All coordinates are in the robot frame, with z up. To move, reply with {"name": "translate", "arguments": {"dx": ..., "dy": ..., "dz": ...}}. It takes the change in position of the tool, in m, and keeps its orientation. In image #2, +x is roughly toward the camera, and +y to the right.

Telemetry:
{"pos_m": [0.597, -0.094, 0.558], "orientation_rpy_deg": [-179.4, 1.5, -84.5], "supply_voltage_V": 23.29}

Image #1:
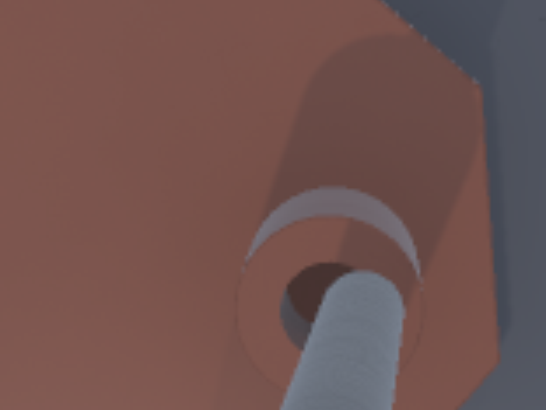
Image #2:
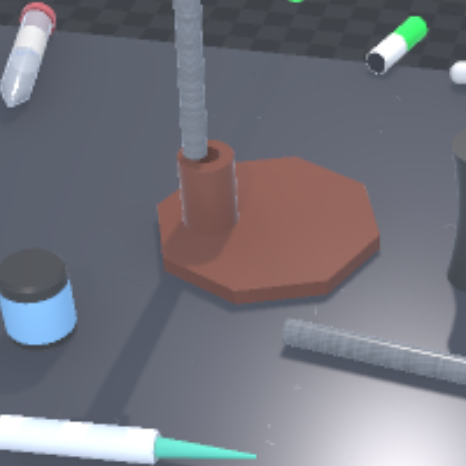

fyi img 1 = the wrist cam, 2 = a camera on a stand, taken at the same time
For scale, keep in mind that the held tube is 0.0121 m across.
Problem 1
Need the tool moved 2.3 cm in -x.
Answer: {"name": "translate", "arguments": {"dx": -0.023, "dy": 0.000, "dz": 0.000}}
